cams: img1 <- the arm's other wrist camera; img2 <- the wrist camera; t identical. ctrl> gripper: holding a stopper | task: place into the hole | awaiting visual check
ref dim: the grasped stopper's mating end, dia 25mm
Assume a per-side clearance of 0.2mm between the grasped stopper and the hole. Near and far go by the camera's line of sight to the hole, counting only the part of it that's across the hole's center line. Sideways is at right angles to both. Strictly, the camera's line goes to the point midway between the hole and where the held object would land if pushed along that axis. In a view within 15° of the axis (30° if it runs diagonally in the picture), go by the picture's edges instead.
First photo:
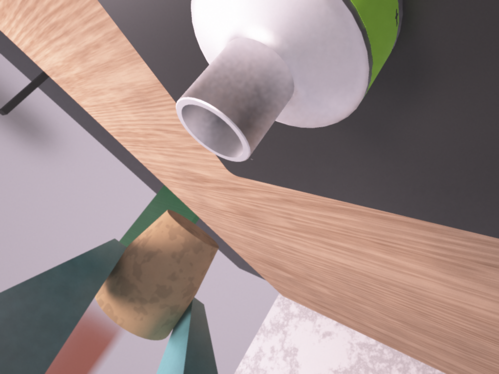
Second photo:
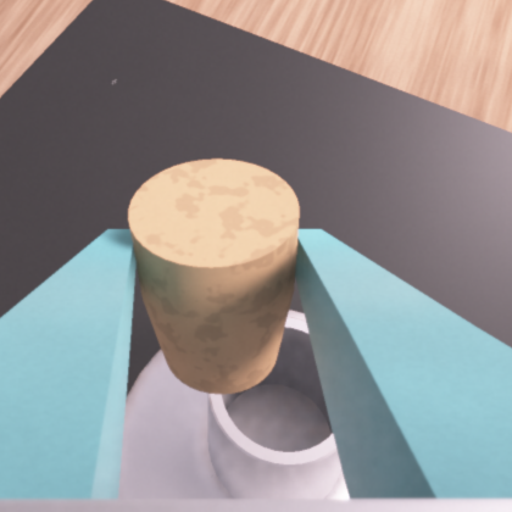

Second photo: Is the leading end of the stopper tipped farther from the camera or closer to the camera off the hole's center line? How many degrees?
18 degrees closer

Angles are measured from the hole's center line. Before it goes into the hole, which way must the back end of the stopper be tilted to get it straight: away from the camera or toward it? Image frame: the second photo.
The back end must be tilted 18° toward the camera.

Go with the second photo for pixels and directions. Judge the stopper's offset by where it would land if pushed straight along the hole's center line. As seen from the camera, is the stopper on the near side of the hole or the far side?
near

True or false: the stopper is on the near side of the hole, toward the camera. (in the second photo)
True

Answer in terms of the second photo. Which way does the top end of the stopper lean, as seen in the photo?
Left
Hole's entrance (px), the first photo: (211, 132)
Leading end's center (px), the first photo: (193, 228)
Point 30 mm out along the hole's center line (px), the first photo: (157, 201)
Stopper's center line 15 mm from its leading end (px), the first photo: (163, 268)
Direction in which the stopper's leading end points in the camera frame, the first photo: [0.60, -0.80, 0.04]
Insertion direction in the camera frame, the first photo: [0.53, -0.77, 0.36]
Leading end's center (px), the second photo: (220, 348)
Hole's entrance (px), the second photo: (283, 386)
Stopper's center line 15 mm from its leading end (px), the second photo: (217, 281)
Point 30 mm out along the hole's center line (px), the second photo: (294, 316)
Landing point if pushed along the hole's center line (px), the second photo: (219, 418)
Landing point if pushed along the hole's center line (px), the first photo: (247, 152)
